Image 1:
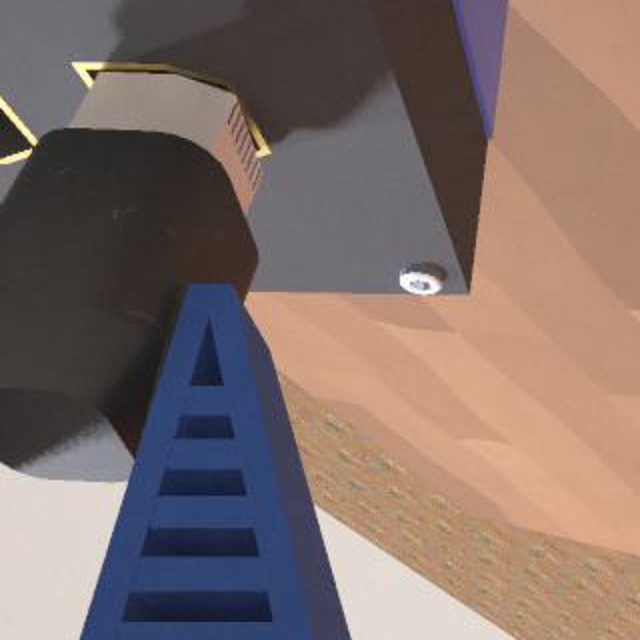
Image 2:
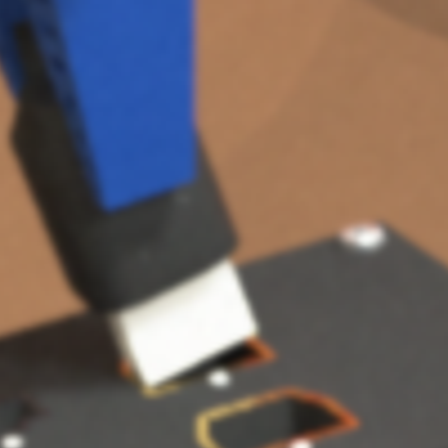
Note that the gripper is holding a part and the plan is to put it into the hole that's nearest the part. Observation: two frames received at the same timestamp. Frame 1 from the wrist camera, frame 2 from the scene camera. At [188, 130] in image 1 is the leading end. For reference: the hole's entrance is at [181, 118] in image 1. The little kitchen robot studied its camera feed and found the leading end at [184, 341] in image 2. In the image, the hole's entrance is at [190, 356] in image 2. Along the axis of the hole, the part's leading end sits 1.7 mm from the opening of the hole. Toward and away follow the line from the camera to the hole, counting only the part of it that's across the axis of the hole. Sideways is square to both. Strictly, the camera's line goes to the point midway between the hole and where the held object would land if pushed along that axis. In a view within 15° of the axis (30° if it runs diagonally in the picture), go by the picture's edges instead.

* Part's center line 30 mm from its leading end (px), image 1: [86, 352]
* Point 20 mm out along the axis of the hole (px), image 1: [136, 279]
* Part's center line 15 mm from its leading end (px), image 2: [144, 241]
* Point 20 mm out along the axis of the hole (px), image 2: [166, 211]
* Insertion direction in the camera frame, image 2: [0.16, 0.87, 0.48]
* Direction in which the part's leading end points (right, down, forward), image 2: [0.33, 0.78, 0.52]
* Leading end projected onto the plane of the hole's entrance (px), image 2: [186, 354]
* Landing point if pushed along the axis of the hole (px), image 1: [192, 117]
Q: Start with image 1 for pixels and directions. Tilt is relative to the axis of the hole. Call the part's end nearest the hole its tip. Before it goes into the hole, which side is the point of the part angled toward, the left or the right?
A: It's angled toward the right.
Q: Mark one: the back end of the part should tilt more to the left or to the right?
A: right
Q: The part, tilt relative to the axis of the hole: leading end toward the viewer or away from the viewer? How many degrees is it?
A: Away, 9.7°
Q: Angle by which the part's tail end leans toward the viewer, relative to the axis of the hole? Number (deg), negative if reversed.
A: +9.7
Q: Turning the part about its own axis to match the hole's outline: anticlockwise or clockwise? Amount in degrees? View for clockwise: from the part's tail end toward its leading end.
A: Anticlockwise, 1.6°
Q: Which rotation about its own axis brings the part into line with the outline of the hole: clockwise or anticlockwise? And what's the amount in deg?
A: Anticlockwise, 1.6°
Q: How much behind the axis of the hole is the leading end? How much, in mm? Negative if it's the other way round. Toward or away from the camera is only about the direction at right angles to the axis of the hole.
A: -0.7
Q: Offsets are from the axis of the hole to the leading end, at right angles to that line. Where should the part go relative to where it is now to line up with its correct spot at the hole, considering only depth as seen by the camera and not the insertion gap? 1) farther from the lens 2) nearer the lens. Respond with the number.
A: 1
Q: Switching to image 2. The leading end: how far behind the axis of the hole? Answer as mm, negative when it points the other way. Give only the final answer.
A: +1.1
